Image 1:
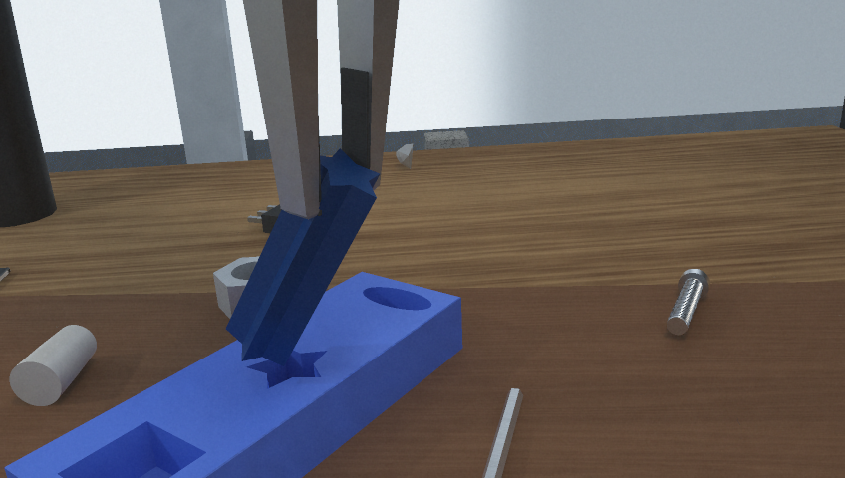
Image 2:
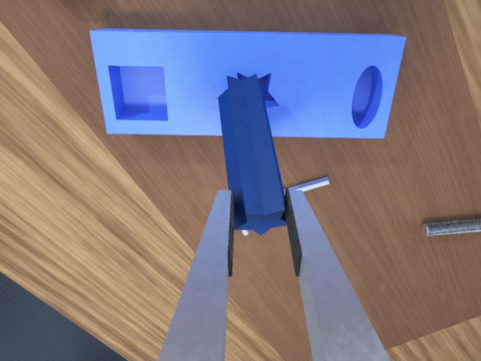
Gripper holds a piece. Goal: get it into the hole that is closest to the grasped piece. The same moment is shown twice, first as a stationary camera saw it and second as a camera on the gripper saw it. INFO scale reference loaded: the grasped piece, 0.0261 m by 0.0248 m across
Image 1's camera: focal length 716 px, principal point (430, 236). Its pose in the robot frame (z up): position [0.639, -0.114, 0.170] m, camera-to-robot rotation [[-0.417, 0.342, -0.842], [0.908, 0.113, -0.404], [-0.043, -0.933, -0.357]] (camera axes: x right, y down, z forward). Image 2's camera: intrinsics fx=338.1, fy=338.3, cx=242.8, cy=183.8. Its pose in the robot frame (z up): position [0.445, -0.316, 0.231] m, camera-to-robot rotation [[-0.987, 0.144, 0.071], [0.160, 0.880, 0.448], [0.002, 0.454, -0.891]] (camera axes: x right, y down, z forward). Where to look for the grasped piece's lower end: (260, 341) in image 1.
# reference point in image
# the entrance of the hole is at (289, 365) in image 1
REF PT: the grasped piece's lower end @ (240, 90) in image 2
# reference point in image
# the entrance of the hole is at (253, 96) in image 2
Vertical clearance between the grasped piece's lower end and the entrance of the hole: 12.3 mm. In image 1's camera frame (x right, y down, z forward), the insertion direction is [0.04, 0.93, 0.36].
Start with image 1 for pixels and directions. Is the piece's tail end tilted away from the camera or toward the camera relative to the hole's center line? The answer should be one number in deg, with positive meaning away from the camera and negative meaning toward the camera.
-20

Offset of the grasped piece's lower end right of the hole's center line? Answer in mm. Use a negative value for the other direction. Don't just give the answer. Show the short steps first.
Tip at (260, 341), hole at (289, 365)
Gap along the axis ≈ 12.3 mm
Pushed straight in, it lands at (264, 369)
Its miss has a component of 25.3 px left
Scale that way ≈ 2.66 px/mm
Offset = 25.3 / 2.66 = 9.5 mm
Answer: -9.5

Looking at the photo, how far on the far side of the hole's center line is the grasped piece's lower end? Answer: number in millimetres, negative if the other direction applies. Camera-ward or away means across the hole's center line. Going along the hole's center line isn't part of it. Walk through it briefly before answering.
Image 1: tip at (260, 341), hole at (289, 365)
Image 2: tip at (240, 90), hole at (253, 96)
Let g be the gap along the axis, d the offset away from image 1's camera, and s the offset to the right in image 1
s ≈ -9.5 mm
In image 1 it looks 10.4 mm out along the axis: 0.87 g + 0.5 d + 0.01 s = 10.4
In image 2 it looks -4.2 mm out along the axis: 0.22 g - 0.64 d + 0.74 s = -4.2
Solving: g = 12.2 mm, d = -0.2 mm
Answer: -0.2

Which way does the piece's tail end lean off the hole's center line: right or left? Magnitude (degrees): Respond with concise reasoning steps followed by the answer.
Tip at (260, 341)
50 mm back along its center line: (310, 244)
If it were straight, that would be at (242, 217)
The difference has a component of 62.9 px right
At about 2.93 px/mm, that's 62.9 / 2.93 = 21.5 mm
Its tail end leans asin(21.5 / 50) = 25° that way, so its tip points left
Answer: Right, 25°
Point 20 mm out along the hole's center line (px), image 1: (283, 319)
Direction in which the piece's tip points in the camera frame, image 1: [-0.46, 0.74, 0.49]
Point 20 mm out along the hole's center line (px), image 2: (254, 104)
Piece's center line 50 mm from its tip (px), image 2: (253, 163)
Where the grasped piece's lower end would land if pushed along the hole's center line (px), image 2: (241, 86)

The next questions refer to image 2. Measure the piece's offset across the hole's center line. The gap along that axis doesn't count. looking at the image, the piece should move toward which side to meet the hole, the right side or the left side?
the right side

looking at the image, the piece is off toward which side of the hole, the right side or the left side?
the left side
